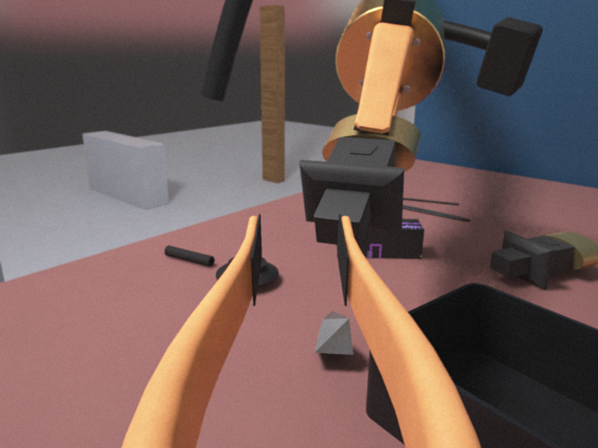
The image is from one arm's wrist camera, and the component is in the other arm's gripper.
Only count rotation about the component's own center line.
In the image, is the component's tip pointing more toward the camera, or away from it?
toward
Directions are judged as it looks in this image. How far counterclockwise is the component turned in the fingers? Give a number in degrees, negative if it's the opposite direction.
9
